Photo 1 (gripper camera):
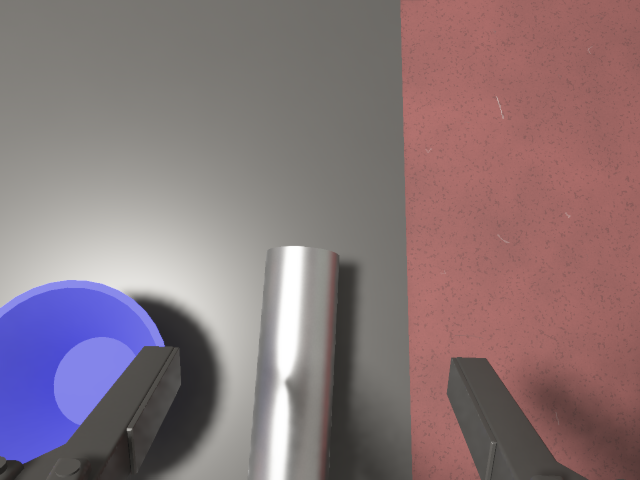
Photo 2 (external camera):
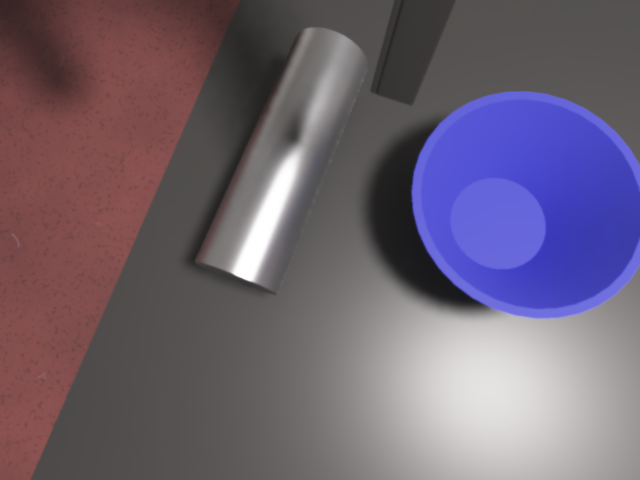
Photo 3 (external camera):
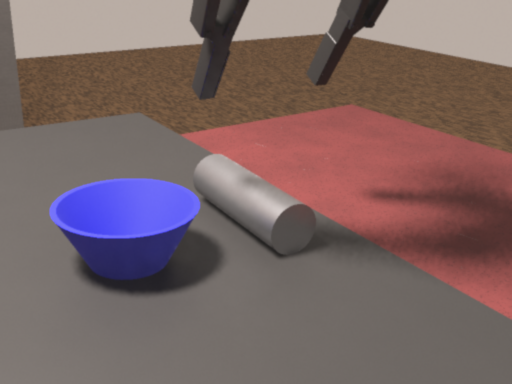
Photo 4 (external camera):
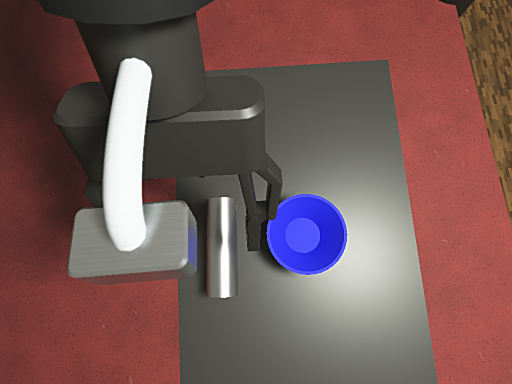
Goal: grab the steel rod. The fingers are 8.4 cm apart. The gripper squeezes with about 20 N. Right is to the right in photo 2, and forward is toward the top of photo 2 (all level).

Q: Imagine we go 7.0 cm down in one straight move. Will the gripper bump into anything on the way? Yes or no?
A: No
